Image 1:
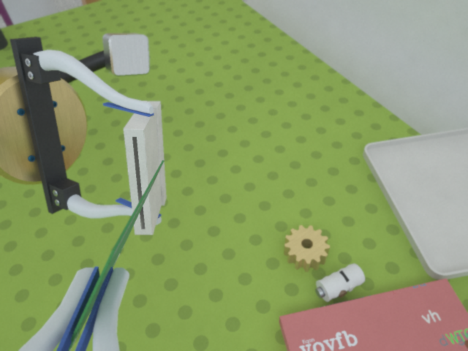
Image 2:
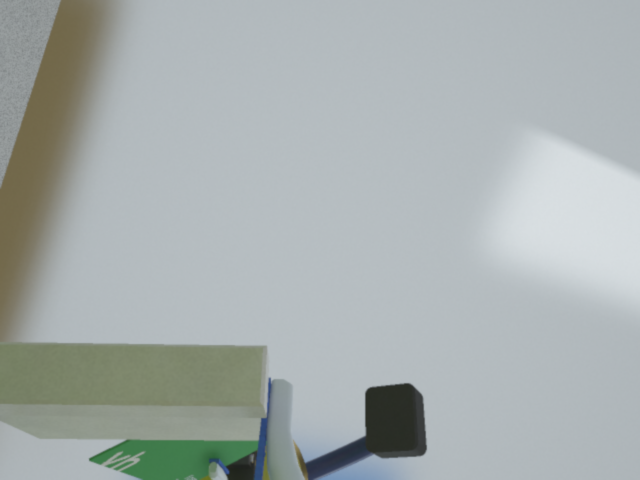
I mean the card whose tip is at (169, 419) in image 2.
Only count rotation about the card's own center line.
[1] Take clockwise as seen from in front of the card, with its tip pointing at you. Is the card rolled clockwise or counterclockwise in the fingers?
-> Counterclockwise
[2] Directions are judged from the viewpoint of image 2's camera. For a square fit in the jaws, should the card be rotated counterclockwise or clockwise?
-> Clockwise
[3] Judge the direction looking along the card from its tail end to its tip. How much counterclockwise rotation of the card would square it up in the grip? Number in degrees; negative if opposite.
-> 26
